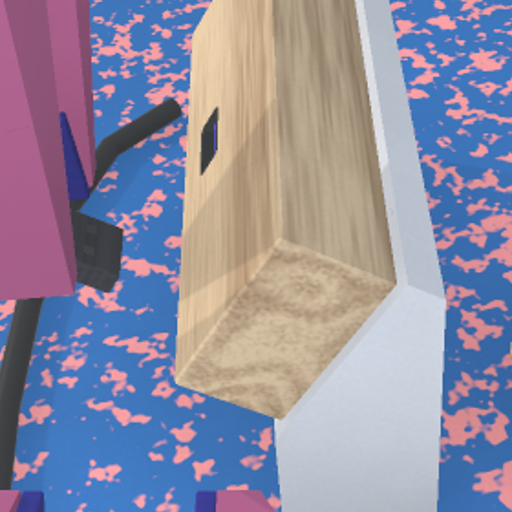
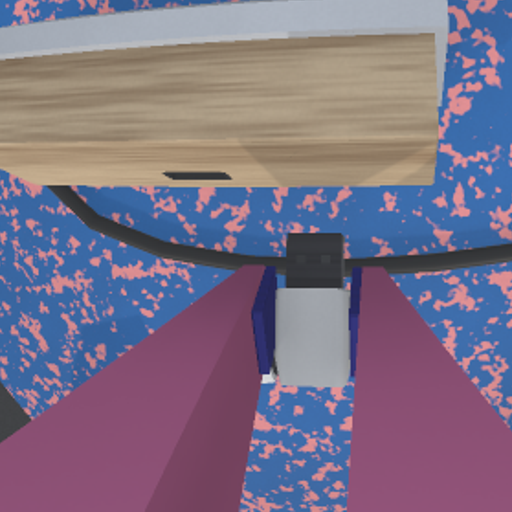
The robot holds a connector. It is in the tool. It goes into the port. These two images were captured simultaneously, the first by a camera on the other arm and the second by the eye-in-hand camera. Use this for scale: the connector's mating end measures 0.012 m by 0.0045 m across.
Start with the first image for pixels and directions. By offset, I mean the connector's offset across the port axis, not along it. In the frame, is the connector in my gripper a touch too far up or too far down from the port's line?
down
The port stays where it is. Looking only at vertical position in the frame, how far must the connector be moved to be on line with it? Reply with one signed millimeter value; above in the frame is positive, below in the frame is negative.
+24.8 mm
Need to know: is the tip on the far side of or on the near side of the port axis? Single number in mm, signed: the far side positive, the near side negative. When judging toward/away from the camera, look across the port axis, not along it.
-9.8
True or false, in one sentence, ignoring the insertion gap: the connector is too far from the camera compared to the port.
False, it is not too far from the camera.
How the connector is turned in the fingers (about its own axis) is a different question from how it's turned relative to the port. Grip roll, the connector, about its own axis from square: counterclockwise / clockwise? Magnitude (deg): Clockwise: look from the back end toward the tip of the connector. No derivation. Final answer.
counterclockwise, 5°
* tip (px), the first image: (116, 261)
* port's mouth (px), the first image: (209, 140)
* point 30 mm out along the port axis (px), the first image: (49, 73)
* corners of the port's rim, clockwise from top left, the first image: (215, 110), (215, 152), (202, 171), (203, 129)
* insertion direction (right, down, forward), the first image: [0.88, 0.35, 0.31]
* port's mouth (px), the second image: (197, 176)
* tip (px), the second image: (315, 234)
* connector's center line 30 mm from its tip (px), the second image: (314, 372)
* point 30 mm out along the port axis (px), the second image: (188, 322)
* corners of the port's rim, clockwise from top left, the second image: (165, 173), (221, 172), (228, 178), (174, 178)
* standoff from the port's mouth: 9.7 mm
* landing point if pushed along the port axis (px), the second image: (316, 190)
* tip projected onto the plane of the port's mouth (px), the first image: (170, 280)
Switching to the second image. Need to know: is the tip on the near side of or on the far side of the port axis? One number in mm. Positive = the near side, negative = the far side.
-7.0
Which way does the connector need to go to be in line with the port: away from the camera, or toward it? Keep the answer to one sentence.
It needs to go toward the camera.
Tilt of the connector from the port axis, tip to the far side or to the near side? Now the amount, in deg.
0°
